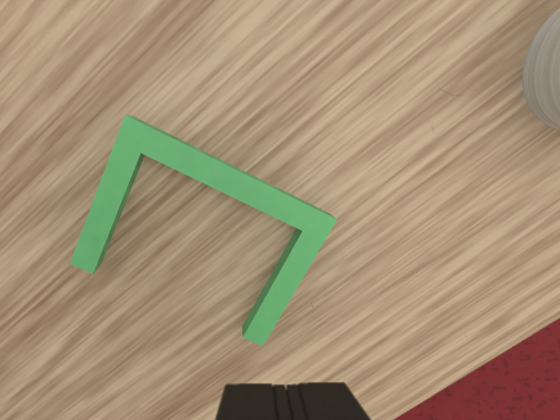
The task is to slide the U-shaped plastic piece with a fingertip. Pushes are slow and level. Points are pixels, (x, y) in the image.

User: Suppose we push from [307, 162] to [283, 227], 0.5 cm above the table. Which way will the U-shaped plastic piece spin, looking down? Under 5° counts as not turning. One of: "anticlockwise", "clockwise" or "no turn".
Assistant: clockwise
